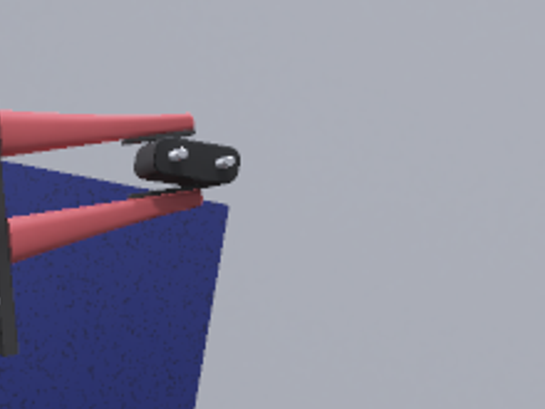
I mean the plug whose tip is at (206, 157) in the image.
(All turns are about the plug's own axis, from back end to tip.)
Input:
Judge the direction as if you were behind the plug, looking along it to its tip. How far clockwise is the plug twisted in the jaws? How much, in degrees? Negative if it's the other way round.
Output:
-17
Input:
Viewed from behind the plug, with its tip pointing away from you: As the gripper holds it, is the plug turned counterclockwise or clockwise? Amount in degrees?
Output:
17° counterclockwise
